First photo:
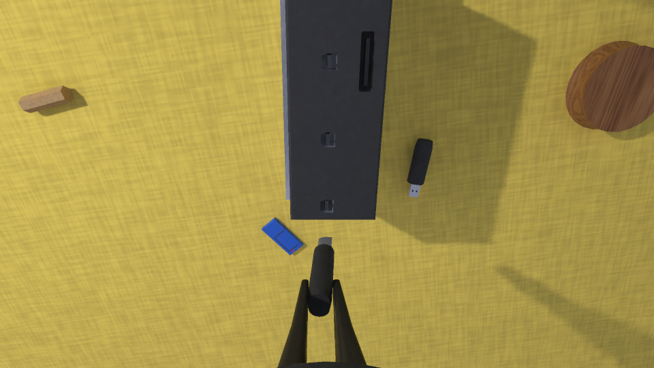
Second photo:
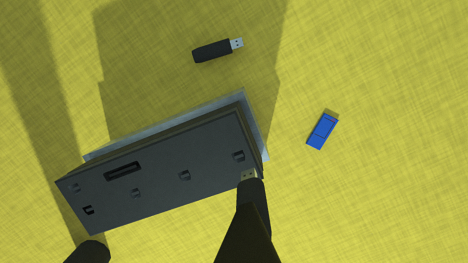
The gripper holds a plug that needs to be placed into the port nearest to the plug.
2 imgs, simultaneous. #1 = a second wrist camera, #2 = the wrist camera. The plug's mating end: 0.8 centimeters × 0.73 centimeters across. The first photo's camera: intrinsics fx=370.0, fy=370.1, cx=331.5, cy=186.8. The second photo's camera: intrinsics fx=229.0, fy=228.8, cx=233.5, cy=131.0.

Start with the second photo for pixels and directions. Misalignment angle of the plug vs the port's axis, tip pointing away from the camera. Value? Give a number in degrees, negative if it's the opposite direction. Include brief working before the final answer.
Tip at [249, 174]
20 mm back along its center line: [251, 196]
If it were straight, that would be at [249, 193]
The difference has a component of 2.4 px farther from the camera
At about 1.83 px/mm, that's 2.4 / 1.83 = 1.3 mm
Its tail end leans asin(1.3 / 20) = 4° that way, so its tip points closer to the camera
Final answer: -4

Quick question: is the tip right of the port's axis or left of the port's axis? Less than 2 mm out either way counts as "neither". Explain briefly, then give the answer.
Tip at [249, 174], port at [238, 156]
Gap along the axis ≈ 29.9 mm
Pushed straight in, it lands at [249, 155]
Its miss has a component of 10.8 px right
Scale that way ≈ 1.45 px/mm
Offset = 10.8 / 1.45 = 7.4 mm
Final answer: Right

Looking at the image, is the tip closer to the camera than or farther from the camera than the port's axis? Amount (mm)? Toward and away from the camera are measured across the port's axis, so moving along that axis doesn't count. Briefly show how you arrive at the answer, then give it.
The second photo: tip at [249, 174], port at [238, 156]
The first photo: tip at [325, 242], port at [326, 206]
Let g be the gap along the axis, d the offset away from the second photo's camera, and s the offset to the right in the second photo
s ≈ 7.5 mm
In the second photo it looks 9.2 mm out along the axis: 0.38 g + 0.92 d - 0.06 s = 9.2
In the first photo it looks 20.0 mm out along the axis: 0.45 g - 0.42 d + 0.79 s = 20.0
Solving: g = 29.6 mm, d = -1.8 mm
Final answer: 1.8 mm closer

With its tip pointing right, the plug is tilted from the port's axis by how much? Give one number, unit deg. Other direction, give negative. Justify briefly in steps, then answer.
Tip at [249, 174]
20 mm back along its center line: [251, 196]
If it were straight, that would be at [249, 193]
The difference has a component of 1.3 px right
At about 2.08 px/mm, that's 1.3 / 2.08 = 0.6 mm
Its tail end leans asin(0.6 / 20) = 2° that way, so its tip points left
Final answer: -2
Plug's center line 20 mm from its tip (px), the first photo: [323, 264]
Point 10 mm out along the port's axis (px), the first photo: [327, 213]
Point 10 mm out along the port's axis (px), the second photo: [238, 162]
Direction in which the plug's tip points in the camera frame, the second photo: [0.04, -0.34, 0.94]
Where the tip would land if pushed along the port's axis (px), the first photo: [324, 217]

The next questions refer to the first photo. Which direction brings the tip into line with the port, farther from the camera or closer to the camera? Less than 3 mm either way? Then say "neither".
Closer

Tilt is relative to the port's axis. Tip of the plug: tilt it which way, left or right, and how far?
4° to the left
